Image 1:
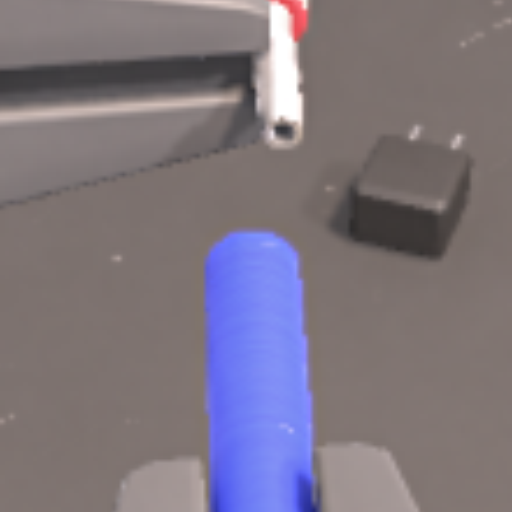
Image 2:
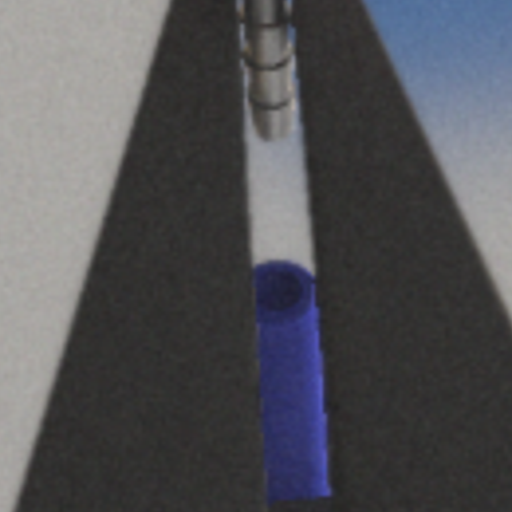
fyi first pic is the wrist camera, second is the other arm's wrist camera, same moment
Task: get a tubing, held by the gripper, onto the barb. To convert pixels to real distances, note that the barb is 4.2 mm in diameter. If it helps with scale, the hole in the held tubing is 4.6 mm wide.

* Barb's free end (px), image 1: (282, 133)
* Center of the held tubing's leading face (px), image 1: (251, 267)
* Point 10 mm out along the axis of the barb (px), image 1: (291, 201)
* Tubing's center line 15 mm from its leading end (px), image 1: (257, 391)
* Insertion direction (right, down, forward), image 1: [-0.12, -0.62, 0.78]
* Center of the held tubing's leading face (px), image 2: (276, 289)
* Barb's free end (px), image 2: (273, 127)
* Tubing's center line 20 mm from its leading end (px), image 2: (286, 420)
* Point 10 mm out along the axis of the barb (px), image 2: (278, 203)
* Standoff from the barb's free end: 17 mm
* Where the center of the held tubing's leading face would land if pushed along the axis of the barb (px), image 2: (267, 162)
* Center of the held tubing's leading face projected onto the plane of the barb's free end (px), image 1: (239, 144)

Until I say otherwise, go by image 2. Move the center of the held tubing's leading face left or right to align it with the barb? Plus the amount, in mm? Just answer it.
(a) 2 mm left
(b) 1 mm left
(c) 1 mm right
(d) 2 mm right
c

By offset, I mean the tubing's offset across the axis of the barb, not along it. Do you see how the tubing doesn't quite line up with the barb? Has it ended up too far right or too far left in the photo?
It's ended up too far left.

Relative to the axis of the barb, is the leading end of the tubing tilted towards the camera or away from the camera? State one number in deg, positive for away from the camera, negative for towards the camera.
1

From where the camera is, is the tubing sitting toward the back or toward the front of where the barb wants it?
front

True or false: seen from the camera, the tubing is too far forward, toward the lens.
True

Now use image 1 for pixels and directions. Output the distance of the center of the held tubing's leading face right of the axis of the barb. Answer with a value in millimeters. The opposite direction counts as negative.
-4

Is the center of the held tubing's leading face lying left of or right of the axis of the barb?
Left
